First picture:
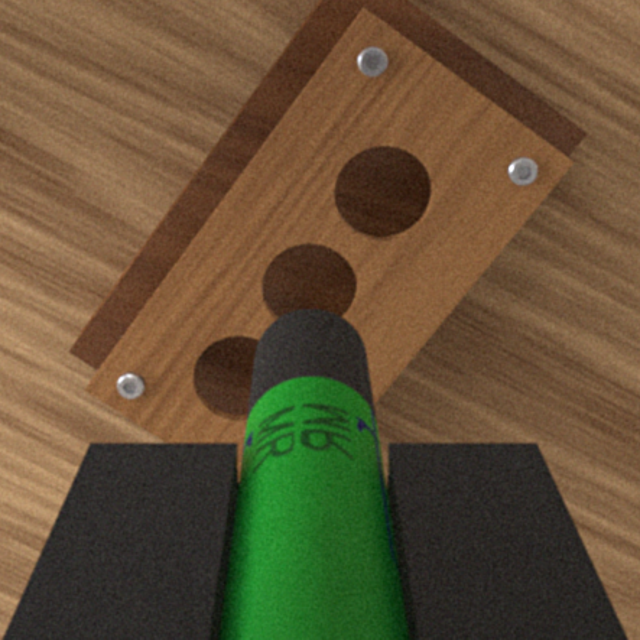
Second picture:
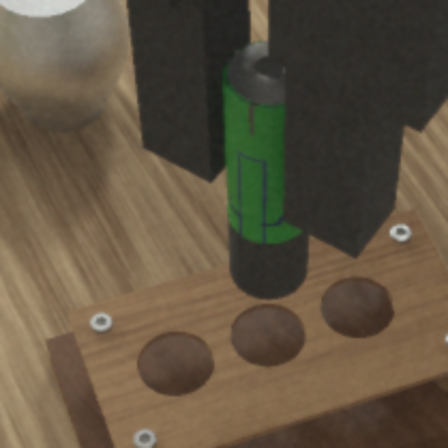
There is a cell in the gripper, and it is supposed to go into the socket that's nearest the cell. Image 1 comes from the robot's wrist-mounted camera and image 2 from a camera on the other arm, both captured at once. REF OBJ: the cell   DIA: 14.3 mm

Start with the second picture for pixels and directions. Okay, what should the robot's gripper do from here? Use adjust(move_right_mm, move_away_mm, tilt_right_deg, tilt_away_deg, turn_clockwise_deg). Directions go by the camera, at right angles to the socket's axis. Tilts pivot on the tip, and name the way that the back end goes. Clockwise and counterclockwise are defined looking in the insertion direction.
adjust(-0.1, 0.2, 0, 0, 0)
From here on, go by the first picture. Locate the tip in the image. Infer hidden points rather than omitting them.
x=311, y=359
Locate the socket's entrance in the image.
x=309, y=288
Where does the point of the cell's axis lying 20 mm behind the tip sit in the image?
x=312, y=456
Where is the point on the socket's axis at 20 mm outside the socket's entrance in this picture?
x=309, y=352
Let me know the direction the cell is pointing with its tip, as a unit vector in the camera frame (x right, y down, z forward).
[0.01, -0.21, 0.98]
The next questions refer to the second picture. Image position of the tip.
x=268, y=269
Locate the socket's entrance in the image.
x=268, y=334
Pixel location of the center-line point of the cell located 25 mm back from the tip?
x=269, y=179
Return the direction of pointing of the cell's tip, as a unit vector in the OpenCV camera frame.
[-0.03, 0.53, 0.85]
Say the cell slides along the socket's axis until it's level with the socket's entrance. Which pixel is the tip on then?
x=268, y=335
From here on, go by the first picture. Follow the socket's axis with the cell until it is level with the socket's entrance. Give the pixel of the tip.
x=310, y=289
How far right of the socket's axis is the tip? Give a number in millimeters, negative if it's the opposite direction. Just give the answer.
0.2
